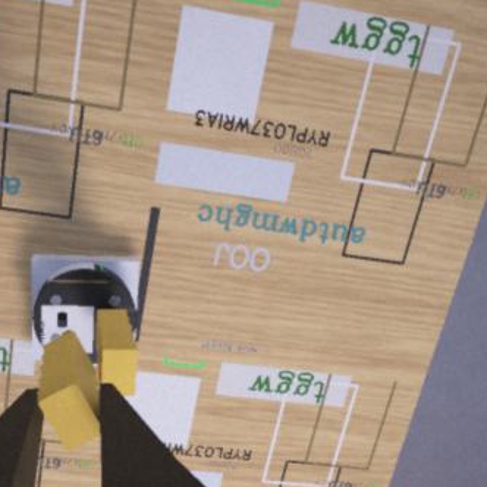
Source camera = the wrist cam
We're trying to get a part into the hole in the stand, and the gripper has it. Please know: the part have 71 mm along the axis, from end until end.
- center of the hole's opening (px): (62,319)
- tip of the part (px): (69,338)
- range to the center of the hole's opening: 23.3 cm
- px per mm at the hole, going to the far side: 2.1
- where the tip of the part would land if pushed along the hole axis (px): (70,320)
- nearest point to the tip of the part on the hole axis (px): (60,337)

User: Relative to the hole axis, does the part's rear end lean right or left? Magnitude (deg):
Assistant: 1 deg right

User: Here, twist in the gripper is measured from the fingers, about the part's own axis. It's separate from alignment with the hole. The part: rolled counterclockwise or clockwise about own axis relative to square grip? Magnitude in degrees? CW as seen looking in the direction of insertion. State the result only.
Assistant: 23 deg counterclockwise

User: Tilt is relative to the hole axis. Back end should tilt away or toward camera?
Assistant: away

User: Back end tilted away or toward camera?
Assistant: toward

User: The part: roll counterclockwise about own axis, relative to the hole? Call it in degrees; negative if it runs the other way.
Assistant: 29

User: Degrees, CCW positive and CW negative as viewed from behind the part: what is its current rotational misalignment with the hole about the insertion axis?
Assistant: 29°
